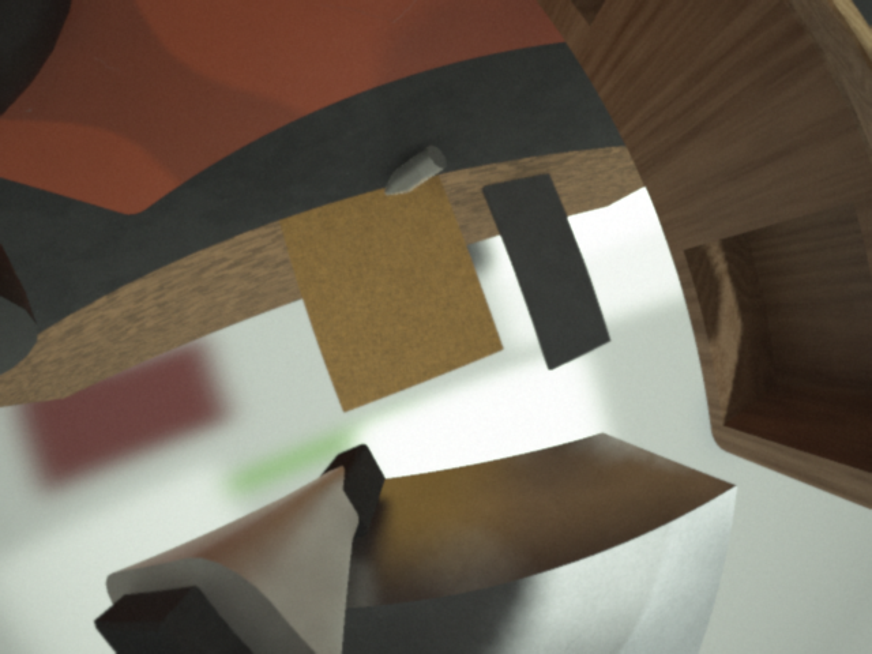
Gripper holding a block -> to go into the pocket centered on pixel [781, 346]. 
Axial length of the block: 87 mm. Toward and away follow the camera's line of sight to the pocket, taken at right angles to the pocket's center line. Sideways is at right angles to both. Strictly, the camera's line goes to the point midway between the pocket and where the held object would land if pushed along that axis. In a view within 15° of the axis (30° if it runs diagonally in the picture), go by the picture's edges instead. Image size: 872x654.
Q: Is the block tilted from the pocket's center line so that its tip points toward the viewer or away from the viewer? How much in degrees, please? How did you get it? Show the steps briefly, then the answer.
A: If it were straight, the block would be seen about 70° from end-on
It's seen about 58° from end-on
Its back end leans 70 - 58 = 12° toward the viewer, so its tip points away from the viewer
Answer: Away, 12°

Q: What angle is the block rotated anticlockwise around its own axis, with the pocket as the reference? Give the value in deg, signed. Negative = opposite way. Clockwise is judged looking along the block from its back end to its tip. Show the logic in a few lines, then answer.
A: Across its tip, its midline runs from (646, 607) to (659, 456)
Matched to the pocket, that would run from (645, 606) to (660, 457)
So it's rolled about 1° anticlockwise
Answer: 1

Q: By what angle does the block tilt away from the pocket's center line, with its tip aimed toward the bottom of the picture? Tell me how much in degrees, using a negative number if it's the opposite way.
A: 6

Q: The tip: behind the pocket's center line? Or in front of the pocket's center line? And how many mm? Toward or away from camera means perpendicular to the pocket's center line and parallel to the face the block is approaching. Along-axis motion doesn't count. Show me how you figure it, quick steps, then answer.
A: Tip at (655, 541), pocket at (781, 346)
Gap along the axis ≈ 34.0 mm
Pushed straight in, it lands at (744, 478)
Its miss has a component of 102.2 px away from the viewer
Scale that way ≈ 2.57 px/mm
Offset = 102.2 / 2.57 = 39.8 mm
Answer: Behind, 39.8 mm

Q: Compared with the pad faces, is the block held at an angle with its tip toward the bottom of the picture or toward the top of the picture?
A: Down

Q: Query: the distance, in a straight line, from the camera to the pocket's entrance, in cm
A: 9.2 cm

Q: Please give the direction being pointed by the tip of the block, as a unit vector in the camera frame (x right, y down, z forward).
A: [0.98, -0.14, 0.12]
